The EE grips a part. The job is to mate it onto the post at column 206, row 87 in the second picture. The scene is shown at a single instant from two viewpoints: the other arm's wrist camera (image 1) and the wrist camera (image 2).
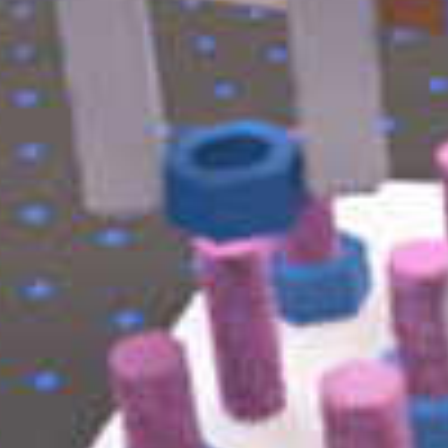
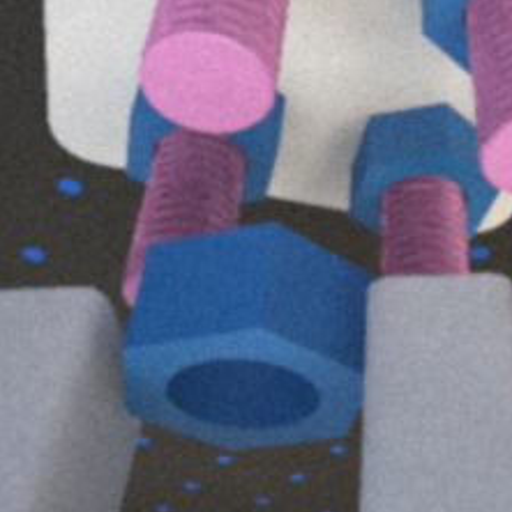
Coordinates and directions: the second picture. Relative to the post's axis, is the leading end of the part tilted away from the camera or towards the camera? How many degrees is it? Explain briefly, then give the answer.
Leading end at (257, 293)
10 mm back along its center line: (244, 394)
If it were straight, that would be at (244, 394)
The difference has a component of 0.0 px towards the camera
At about 5.61 px/mm, that's 0.0 / 5.61 = 0.0 mm
Its back end leans asin(0.0 / 10) = 0° that way
Answer: 0°
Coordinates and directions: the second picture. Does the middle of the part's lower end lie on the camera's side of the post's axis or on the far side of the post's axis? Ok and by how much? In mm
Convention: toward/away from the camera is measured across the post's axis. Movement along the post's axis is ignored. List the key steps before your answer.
The second picture: leading end at (257, 293), post at (206, 87)
The first picture: leading end at (239, 211), post at (229, 236)
Let g be the gap along the axis, d the offset away from the second picture's camera, and s the offset to the right in the second picture
s ≈ 7.2 mm
In the second picture it looks 16.9 mm out along the axis: 0.69 g + 0.72 d - 0.05 s = 16.9
In the first picture it looks 3.5 mm out along the axis: 0.87 g - 0.45 d - 0.18 s = 3.5
Solving: g = 12.0 mm, d = 12.5 mm
Answer: far side, 12.5 mm
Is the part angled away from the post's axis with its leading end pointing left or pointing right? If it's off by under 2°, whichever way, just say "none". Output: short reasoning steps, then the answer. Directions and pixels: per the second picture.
Leading end at (257, 293)
10 mm back along its center line: (244, 394)
If it were straight, that would be at (244, 394)
The difference has a component of 0.0 px right
At about 12.3 px/mm, that's 0.0 / 12.3 = 0.0 mm
Its back end leans asin(0.0 / 10) = 0° that way
Answer: none
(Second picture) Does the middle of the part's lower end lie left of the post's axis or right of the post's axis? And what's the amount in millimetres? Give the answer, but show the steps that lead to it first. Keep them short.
Leading end at (257, 293), post at (206, 87)
Gap along the axis ≈ 12.0 mm
Pushed straight on, it lands at (270, 193)
Its miss has a component of 80.0 px right
Scale that way ≈ 11.04 px/mm
Offset = 80.0 / 11.04 = 7.2 mm
Answer: right, 7.2 mm
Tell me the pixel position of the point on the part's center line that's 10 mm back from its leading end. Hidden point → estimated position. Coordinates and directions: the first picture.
(231, 152)
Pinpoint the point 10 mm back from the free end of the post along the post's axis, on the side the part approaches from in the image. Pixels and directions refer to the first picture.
(222, 181)
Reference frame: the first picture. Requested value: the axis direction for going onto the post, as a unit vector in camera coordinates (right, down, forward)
[0.17, 0.93, 0.33]
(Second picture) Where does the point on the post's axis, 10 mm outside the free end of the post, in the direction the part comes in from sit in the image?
(188, 173)
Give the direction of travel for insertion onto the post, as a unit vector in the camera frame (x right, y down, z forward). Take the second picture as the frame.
[0.00, -0.78, 0.63]
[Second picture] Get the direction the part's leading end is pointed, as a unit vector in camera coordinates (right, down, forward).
[0.00, -0.78, 0.63]
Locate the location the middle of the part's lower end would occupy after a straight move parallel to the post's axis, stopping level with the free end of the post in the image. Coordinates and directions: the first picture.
(249, 279)
